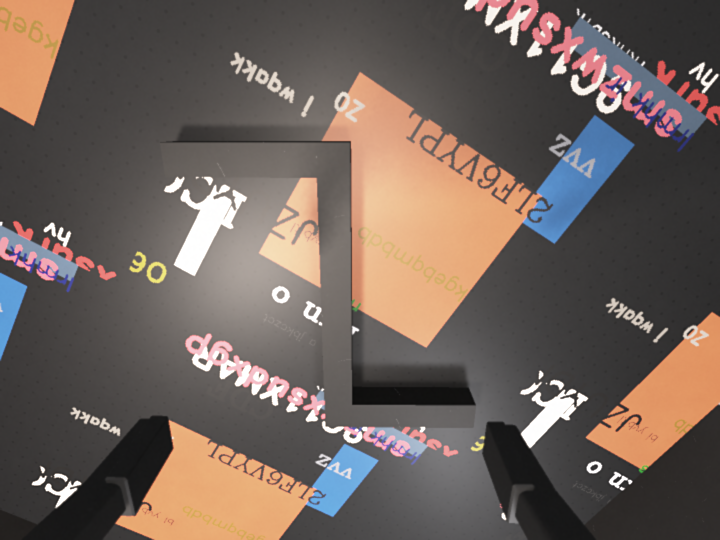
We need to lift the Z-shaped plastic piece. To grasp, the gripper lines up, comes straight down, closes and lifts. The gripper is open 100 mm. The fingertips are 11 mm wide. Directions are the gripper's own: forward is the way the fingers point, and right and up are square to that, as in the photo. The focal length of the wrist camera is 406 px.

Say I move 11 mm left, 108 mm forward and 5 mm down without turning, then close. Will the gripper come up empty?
No

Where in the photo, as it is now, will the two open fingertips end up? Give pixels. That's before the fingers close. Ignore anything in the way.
[237, 305] and [411, 308]

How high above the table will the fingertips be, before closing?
12 mm

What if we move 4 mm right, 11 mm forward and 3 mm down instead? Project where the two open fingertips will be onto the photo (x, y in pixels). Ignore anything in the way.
[198, 415] and [485, 420]
